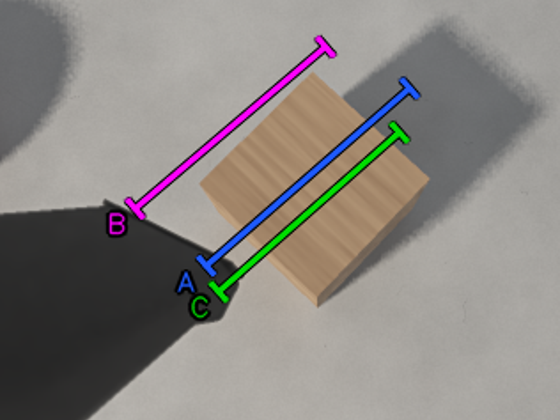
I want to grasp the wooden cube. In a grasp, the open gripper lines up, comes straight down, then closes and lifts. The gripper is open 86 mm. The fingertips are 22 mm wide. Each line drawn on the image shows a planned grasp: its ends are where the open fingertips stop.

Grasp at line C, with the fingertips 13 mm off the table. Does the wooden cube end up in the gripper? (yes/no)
yes
